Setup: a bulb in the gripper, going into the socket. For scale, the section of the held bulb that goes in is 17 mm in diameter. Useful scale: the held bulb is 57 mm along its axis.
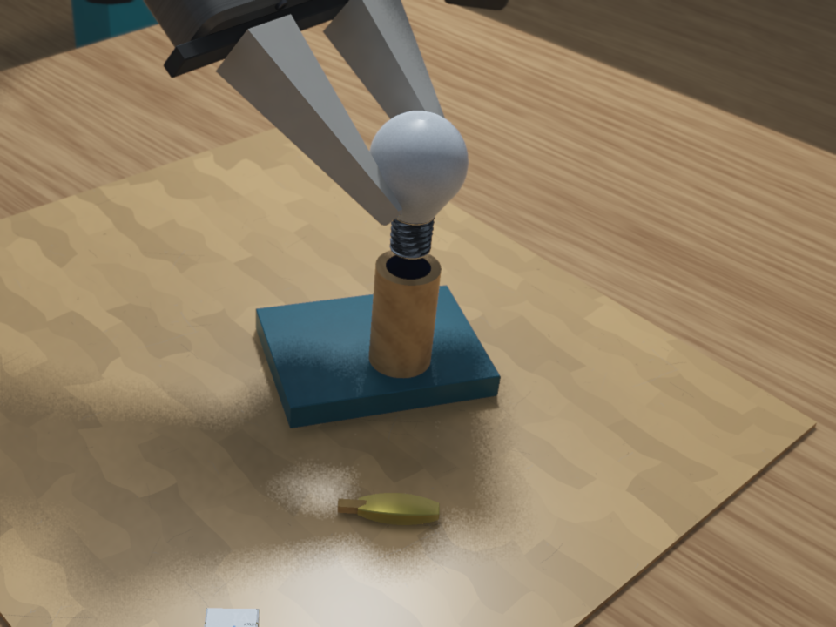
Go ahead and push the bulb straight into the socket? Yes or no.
Yes. It's lined up and straight, so guide it straight in.
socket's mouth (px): (408, 266)
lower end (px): (410, 248)
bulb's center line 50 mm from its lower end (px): (420, 135)
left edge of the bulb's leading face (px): (390, 246)
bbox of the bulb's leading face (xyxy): [390, 237, 429, 259]
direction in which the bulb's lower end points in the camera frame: [-0.08, 0.80, 0.60]
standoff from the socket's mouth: 8.6 mm
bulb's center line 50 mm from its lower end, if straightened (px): (420, 135)
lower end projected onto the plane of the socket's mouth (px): (408, 266)
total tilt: 0°
